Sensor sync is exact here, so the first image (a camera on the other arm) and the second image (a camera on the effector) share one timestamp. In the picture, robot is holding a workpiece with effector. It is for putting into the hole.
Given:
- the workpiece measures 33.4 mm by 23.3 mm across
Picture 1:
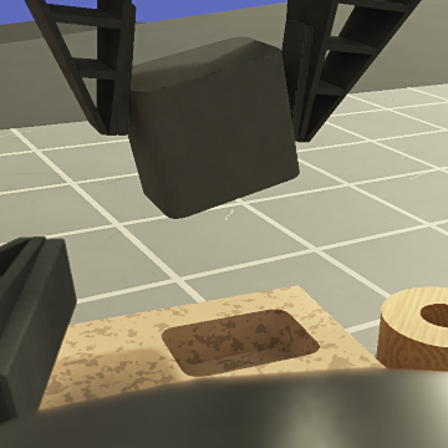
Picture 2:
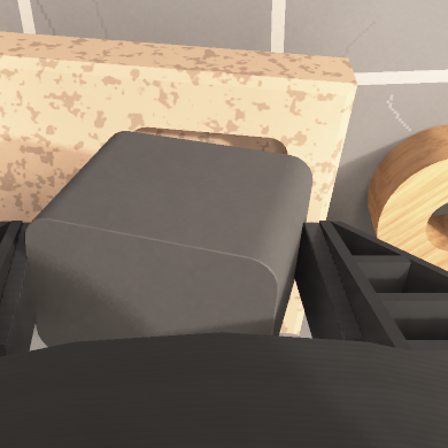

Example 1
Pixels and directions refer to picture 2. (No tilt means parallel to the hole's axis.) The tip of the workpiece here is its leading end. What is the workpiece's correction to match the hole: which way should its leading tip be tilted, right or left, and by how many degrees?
Left, 12 degrees

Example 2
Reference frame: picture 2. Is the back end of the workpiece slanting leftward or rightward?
It slants leftward.

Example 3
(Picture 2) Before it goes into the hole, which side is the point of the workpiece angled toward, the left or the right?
It's angled toward the right.

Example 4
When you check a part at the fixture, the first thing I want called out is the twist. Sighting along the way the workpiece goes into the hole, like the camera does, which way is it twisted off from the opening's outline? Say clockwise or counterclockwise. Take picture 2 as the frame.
counterclockwise

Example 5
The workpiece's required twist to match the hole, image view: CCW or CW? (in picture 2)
CW

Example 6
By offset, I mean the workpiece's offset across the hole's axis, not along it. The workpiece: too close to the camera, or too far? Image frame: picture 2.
Too close

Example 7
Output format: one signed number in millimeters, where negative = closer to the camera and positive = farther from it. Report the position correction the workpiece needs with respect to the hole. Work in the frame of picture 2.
14.5
